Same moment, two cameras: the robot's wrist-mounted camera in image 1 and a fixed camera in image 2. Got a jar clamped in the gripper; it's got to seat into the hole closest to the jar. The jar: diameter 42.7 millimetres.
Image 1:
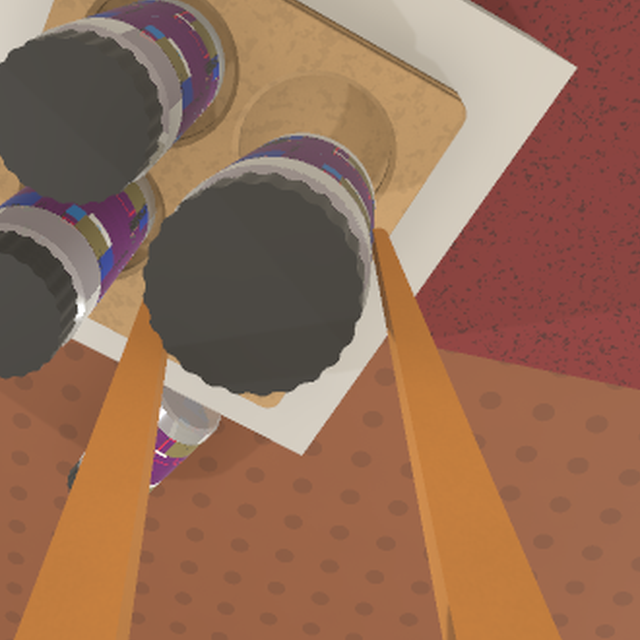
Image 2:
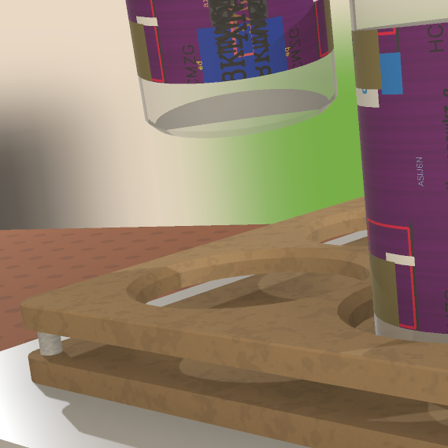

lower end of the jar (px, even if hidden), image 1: x=303, y=204
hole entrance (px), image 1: x=313, y=153
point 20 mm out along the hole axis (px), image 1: x=308, y=171
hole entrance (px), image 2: x=251, y=275
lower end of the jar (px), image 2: x=241, y=112
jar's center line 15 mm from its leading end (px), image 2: x=233, y=43
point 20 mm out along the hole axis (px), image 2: x=242, y=186
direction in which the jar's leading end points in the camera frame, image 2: [0.14, 0.91, 0.40]
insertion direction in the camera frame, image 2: [0.11, 0.97, 0.24]
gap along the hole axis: 35.7 mm
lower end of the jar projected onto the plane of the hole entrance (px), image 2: x=258, y=269
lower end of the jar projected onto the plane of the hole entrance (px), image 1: x=312, y=168
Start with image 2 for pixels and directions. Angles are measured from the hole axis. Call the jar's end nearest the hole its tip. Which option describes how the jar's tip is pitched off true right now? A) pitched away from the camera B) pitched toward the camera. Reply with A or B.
A
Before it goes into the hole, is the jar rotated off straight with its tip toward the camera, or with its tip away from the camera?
It's rotated with its tip away from the camera.
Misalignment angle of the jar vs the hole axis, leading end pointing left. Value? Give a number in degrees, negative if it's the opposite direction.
-1
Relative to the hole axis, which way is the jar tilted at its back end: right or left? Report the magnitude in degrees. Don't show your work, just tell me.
1° left
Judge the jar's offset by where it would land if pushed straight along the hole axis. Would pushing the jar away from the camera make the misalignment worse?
Yes
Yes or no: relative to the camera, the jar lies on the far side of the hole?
Yes
